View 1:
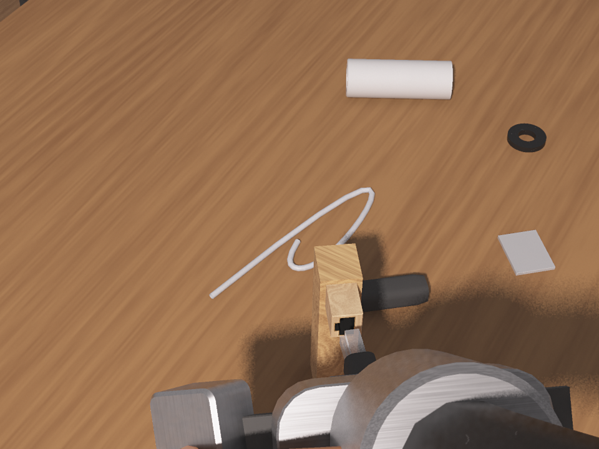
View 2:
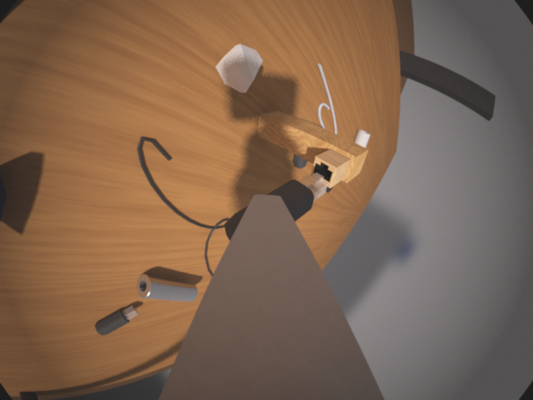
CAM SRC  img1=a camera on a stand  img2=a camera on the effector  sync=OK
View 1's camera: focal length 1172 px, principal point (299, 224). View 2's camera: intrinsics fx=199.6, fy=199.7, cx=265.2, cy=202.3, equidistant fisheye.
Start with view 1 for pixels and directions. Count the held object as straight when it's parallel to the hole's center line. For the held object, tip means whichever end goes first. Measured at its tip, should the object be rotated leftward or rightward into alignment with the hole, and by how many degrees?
Rightward, 4.2°

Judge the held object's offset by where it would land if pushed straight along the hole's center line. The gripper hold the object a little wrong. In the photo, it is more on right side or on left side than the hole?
Right side

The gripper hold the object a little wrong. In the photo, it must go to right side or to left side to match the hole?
Left side

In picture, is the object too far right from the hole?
Yes

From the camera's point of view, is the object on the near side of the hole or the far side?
The near side.

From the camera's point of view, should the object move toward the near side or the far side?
Toward the far side.

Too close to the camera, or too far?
Too close.
